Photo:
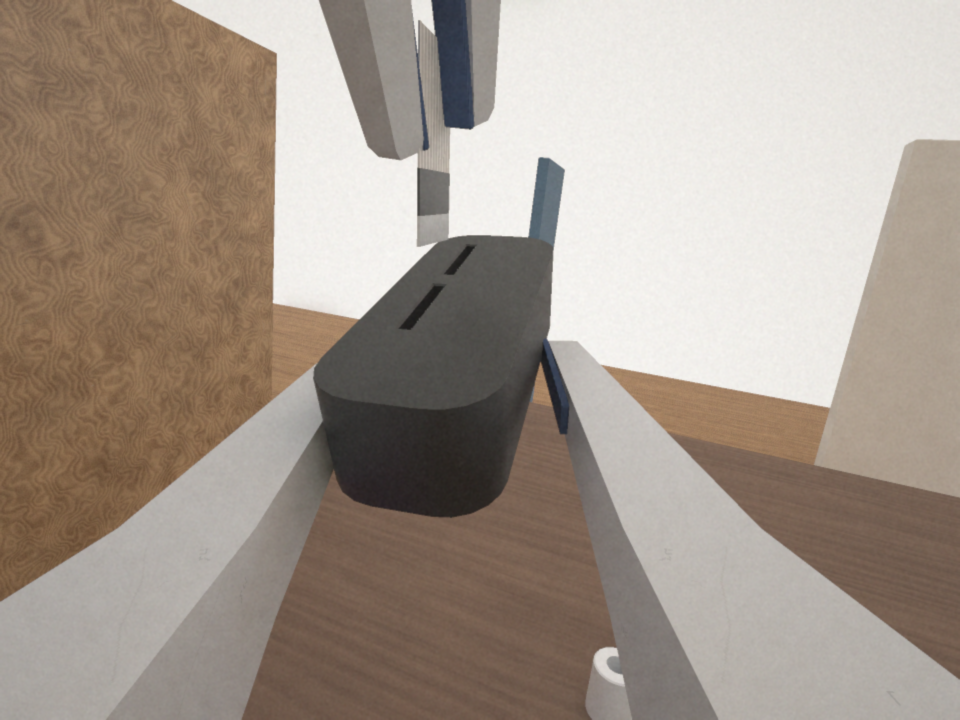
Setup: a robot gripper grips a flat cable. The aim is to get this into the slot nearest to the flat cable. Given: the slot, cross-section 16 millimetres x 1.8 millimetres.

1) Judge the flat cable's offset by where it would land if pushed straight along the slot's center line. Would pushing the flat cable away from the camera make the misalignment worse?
Yes
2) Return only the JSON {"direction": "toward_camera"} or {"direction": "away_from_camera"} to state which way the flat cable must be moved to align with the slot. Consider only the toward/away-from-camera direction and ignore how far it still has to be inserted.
{"direction": "toward_camera"}
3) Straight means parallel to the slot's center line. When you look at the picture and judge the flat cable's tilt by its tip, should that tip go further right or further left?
The tip should go further right.
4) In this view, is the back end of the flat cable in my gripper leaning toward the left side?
No
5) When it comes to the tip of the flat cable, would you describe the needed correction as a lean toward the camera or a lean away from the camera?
Away
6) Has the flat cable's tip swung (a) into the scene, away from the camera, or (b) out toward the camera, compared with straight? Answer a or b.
b
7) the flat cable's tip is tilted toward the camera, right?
yes
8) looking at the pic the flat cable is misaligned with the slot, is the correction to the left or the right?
to the left
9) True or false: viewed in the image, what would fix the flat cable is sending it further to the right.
False
